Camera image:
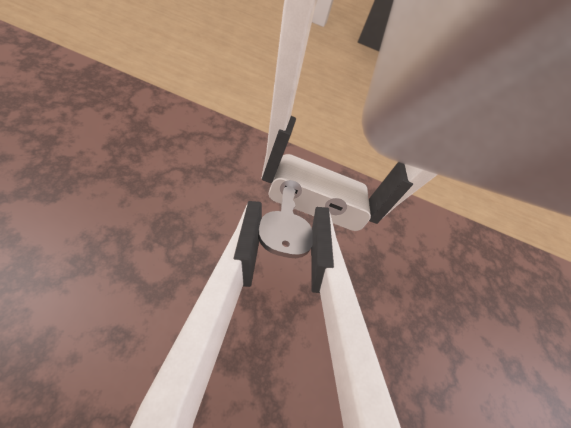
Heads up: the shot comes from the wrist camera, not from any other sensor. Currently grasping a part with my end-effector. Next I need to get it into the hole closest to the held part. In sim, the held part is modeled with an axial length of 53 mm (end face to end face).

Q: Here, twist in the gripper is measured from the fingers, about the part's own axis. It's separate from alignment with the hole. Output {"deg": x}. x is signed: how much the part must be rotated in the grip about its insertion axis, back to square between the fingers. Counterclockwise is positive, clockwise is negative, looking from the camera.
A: {"deg": 11}
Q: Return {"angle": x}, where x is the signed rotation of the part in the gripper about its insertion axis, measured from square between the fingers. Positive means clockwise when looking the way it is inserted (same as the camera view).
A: {"angle": 11}
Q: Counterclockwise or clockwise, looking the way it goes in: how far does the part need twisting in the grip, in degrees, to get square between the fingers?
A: counterclockwise, 11 degrees
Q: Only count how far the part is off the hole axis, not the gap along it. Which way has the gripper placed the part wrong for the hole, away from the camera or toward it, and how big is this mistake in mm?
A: Toward the camera, 1.5 mm.
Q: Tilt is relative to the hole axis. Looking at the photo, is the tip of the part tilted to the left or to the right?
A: To the left.
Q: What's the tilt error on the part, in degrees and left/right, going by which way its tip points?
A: 5° left
